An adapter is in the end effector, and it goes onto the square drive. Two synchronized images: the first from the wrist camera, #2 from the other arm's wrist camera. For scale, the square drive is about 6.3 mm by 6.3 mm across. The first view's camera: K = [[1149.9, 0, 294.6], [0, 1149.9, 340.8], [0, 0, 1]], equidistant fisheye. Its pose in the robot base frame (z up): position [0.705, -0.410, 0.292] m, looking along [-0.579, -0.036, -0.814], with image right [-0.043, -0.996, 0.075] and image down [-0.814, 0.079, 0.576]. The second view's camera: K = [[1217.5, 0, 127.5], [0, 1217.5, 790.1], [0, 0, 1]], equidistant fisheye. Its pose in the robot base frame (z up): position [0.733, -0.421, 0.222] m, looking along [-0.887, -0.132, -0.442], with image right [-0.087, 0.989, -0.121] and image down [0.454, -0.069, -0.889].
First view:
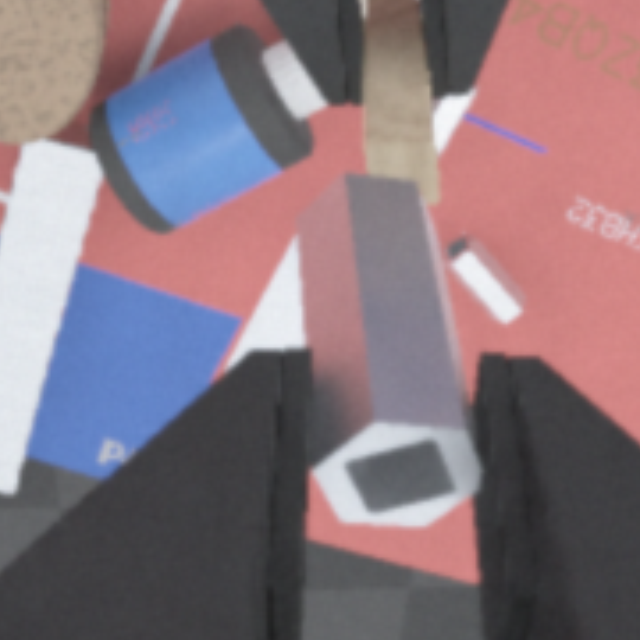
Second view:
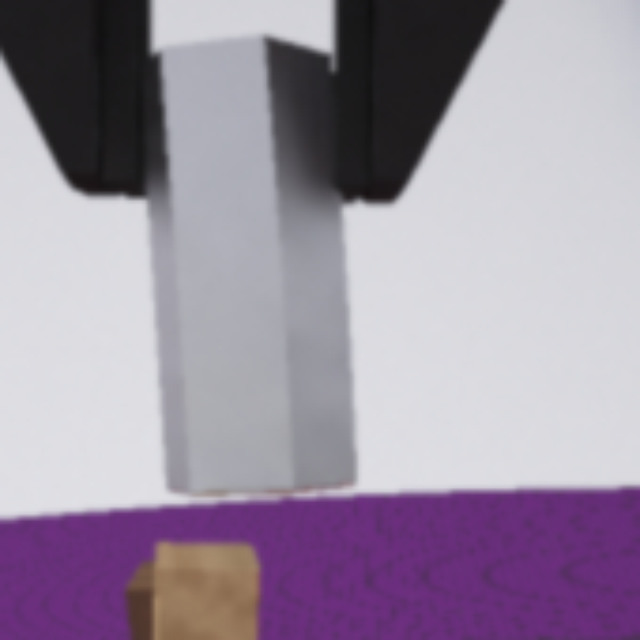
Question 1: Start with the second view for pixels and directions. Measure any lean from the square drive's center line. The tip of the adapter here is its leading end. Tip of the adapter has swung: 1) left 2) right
2
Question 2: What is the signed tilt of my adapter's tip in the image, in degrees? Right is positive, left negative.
5°
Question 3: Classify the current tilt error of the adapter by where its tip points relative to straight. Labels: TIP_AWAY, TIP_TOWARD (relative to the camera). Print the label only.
TIP_TOWARD
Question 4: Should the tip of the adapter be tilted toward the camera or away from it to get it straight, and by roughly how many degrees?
Away from the camera, 8°
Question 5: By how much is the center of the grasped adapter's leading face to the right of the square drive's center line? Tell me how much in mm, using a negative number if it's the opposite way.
3.3
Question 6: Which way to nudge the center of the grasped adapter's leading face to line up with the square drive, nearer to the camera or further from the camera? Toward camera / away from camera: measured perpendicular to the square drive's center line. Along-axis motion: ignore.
Nearer
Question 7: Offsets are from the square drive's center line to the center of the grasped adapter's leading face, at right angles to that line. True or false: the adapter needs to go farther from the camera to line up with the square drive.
False
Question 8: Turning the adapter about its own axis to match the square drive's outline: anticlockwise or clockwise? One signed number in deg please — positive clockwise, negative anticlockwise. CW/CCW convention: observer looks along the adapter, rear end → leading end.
13
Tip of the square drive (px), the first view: [403, 175]
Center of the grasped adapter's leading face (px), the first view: [366, 224]
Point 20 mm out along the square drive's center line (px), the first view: [409, 302]
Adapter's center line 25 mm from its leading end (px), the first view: [396, 440]
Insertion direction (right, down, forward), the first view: [0.05, -0.60, 0.80]
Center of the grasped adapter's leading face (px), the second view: [260, 489]
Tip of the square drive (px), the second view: [206, 556]
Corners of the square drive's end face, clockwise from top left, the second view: [156, 542], [252, 544], [261, 570], [157, 568]
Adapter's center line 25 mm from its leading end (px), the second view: [236, 112]
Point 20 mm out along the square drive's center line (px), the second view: [214, 239]
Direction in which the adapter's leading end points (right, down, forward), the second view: [0.07, 0.95, 0.30]
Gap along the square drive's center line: 3.9 mm
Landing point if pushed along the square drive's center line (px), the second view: [257, 547]
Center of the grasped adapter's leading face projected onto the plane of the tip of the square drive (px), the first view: [366, 202]
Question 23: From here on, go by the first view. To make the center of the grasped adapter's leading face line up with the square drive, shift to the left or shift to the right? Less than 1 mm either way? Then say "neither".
Right
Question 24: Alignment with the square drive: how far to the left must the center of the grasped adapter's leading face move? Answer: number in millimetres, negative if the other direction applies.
-3.3
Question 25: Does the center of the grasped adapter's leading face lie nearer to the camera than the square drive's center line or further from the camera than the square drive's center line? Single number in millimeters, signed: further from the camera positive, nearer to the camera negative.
2.6
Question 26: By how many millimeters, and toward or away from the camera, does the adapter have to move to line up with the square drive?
2.6 mm toward the camera.
